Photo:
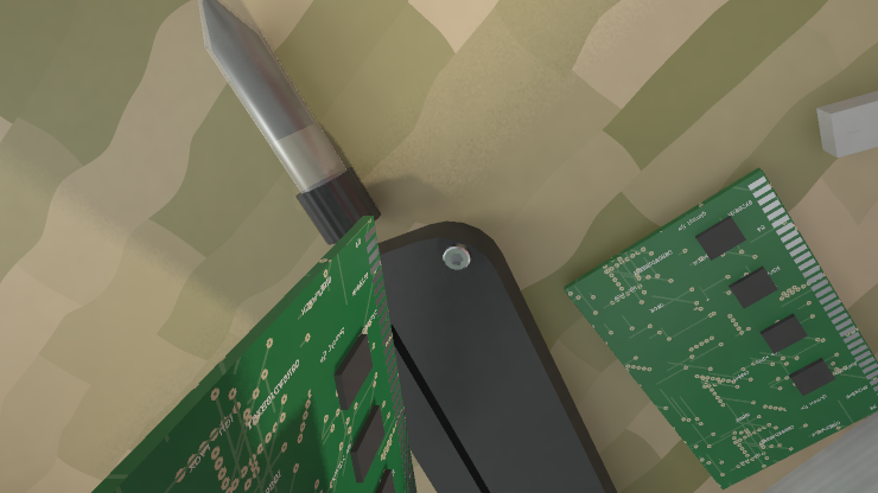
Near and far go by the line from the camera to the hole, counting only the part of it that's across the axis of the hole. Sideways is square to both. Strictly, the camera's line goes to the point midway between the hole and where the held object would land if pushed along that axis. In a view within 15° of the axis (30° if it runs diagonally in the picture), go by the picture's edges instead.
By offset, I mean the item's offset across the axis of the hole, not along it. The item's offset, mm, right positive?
-16.5 mm

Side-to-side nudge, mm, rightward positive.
16.5 mm

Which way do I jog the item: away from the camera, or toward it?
away

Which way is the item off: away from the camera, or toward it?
toward

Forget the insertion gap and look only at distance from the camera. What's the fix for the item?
Move it away from the camera.

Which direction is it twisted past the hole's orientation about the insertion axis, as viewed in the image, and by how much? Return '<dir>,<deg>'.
clockwise,21

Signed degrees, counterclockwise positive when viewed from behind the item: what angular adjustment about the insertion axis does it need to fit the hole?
+21

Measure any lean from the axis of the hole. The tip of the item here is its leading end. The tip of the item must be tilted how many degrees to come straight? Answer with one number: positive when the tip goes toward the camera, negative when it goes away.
-3°

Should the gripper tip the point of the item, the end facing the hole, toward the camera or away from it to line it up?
Away from it

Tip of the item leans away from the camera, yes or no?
No
